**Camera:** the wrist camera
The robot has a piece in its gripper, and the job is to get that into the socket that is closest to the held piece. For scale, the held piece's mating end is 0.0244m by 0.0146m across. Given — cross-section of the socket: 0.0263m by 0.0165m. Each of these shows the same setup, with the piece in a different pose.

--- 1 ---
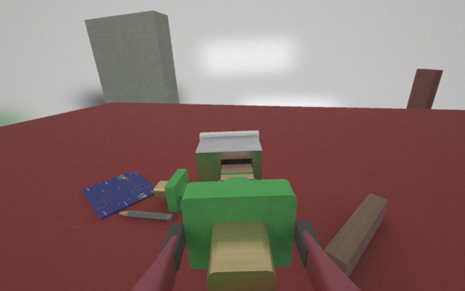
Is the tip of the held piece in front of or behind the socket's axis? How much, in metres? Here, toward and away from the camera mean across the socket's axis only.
0.0000 m

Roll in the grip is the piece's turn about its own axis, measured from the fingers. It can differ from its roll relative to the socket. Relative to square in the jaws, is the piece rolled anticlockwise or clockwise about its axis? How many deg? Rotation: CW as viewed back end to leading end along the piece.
0°

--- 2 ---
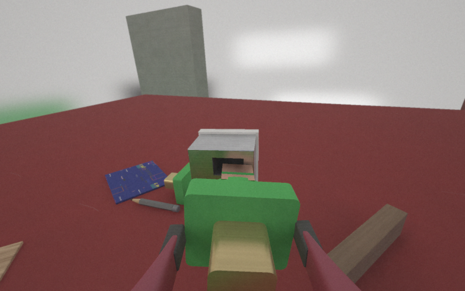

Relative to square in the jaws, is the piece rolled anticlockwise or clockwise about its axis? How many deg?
Clockwise, 6°

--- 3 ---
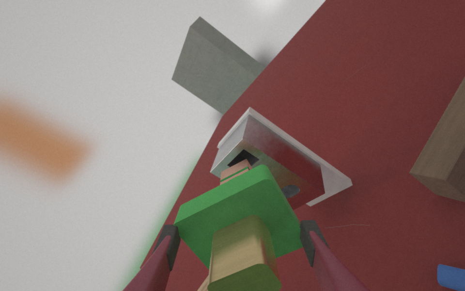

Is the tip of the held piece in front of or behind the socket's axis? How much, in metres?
In front, 0.0032 m

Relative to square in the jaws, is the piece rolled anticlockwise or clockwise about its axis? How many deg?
Anticlockwise, 28°

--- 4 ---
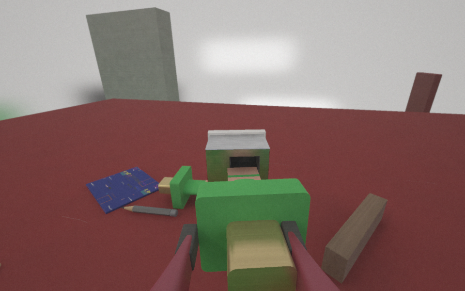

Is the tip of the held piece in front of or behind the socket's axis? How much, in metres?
Behind, 0.0017 m

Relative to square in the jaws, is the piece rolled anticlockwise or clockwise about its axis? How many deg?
Clockwise, 1°

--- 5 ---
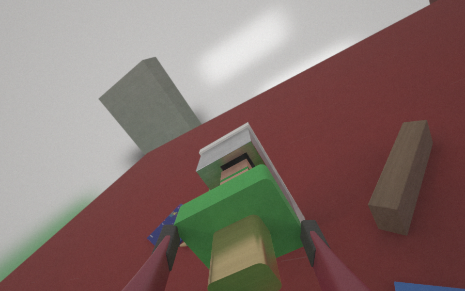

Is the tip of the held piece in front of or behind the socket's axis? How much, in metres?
In front, 0.0009 m

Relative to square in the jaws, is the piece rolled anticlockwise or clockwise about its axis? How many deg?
Anticlockwise, 29°

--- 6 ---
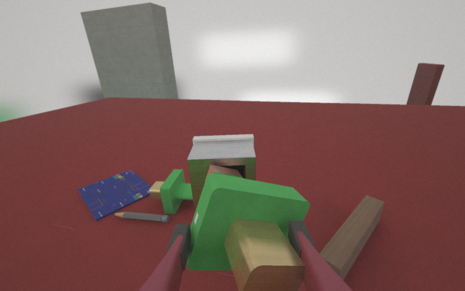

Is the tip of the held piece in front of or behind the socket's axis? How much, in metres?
In front, 0.0019 m

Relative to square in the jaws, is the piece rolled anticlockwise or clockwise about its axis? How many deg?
Clockwise, 22°

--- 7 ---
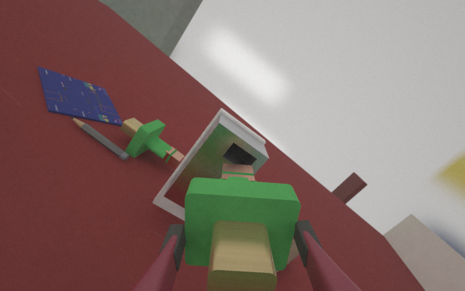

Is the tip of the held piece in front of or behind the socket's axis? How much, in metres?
Behind, 0.0039 m

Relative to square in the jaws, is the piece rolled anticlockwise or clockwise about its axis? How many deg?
Clockwise, 7°
